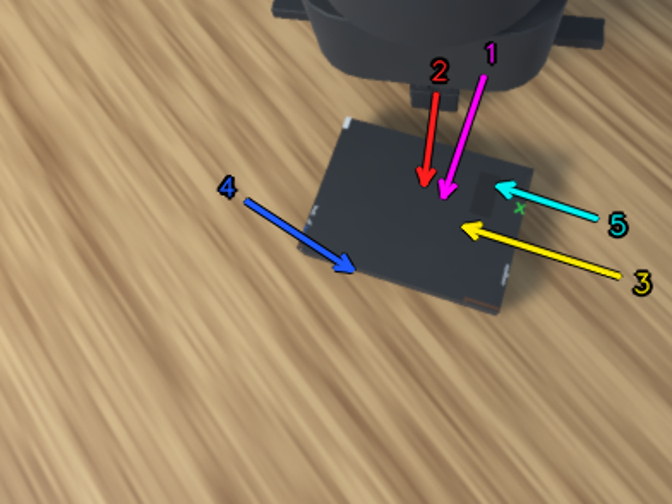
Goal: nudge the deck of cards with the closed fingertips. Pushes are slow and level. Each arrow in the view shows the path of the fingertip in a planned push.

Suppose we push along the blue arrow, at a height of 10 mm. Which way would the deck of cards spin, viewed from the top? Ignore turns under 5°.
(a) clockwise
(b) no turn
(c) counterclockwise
c
